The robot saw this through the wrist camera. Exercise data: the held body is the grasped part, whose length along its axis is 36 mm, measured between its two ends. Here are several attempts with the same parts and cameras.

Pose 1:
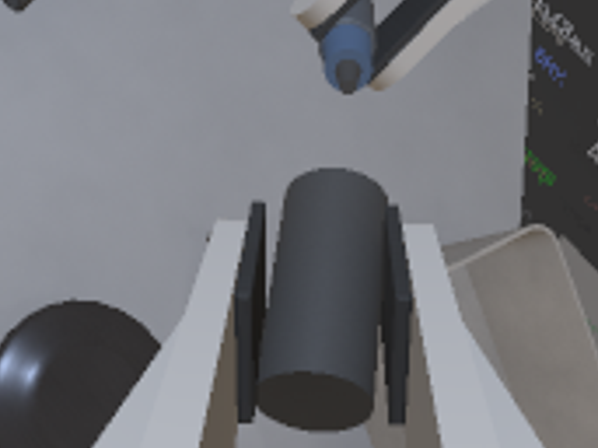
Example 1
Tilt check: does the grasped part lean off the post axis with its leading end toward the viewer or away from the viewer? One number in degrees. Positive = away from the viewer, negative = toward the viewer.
-17.6
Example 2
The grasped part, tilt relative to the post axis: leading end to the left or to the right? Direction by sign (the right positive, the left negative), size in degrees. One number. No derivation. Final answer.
+5.2
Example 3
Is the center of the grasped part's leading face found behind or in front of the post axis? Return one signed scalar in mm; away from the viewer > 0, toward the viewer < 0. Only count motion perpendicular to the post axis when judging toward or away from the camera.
-3.6
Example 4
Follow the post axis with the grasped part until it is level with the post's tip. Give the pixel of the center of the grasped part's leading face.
[336, 70]
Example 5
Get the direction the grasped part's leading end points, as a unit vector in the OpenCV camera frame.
[0.08, -0.66, 0.75]
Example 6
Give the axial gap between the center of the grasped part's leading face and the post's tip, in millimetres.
48.9

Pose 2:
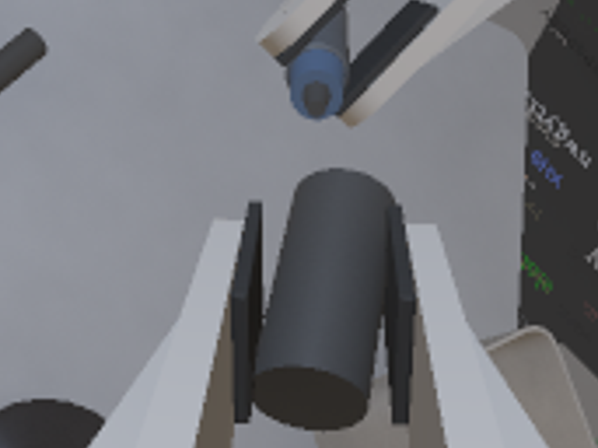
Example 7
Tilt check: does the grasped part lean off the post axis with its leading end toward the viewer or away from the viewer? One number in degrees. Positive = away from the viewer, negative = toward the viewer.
-23.7
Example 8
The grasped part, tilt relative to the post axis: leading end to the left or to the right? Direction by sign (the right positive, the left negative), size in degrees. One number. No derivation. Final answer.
+8.1
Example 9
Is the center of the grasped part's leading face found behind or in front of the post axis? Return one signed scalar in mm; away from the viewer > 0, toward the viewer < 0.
+5.9
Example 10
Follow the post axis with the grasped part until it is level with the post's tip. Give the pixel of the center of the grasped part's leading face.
[343, 141]
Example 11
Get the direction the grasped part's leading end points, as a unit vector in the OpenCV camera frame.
[0.14, -0.63, 0.76]
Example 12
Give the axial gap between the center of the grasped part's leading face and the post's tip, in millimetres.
27.4

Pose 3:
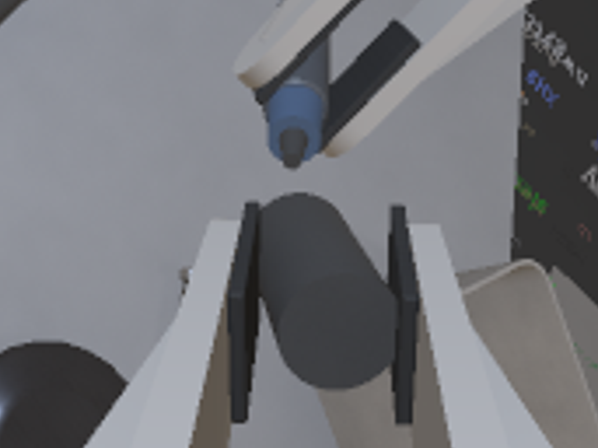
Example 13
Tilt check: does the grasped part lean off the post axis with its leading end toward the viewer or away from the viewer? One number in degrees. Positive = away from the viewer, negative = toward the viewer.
+14.9
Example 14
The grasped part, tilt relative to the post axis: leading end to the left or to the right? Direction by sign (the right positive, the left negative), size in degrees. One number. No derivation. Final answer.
-9.8
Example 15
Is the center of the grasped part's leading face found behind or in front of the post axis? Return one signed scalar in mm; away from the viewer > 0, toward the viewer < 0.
+2.2
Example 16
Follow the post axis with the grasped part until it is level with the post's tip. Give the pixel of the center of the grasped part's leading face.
[301, 173]
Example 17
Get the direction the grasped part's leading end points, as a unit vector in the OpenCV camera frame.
[-0.20, -0.16, 0.97]
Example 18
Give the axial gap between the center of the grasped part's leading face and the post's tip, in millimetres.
21.6

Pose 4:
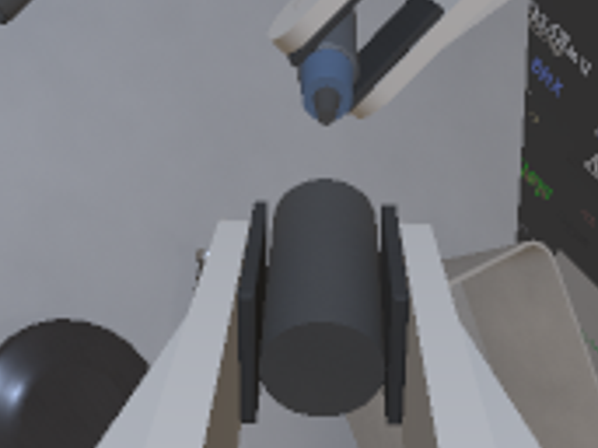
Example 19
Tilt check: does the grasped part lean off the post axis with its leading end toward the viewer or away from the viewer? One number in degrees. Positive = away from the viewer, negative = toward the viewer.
0.0
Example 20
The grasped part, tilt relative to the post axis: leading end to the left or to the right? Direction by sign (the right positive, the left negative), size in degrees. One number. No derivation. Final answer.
0.0
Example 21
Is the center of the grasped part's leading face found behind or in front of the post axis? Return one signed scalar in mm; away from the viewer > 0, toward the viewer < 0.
0.0
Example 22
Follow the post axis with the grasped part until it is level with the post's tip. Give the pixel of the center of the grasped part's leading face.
[326, 117]
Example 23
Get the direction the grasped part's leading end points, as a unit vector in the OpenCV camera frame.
[-0.01, -0.40, 0.92]
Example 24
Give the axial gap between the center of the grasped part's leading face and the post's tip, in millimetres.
36.5

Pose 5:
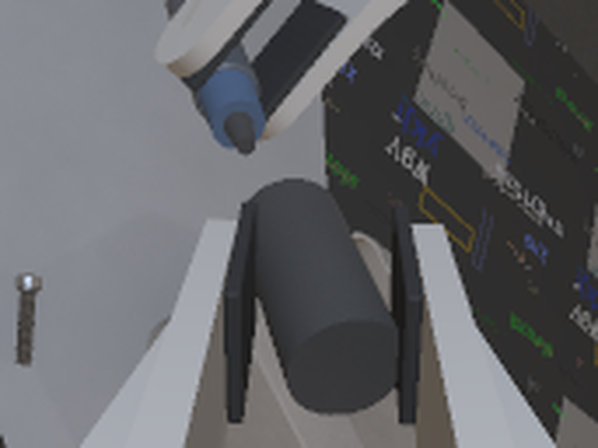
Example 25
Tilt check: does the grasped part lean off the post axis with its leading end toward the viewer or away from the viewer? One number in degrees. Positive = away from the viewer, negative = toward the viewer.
0.0
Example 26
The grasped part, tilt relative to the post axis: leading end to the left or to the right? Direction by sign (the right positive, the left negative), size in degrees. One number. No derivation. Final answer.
0.0
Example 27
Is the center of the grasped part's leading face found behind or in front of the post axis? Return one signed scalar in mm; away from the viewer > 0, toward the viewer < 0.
+3.9
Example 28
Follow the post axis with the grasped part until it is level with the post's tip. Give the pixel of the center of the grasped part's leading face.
[264, 161]
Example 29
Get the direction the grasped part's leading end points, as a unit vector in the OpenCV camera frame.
[-0.26, -0.40, 0.88]
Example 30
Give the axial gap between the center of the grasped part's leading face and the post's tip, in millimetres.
19.7
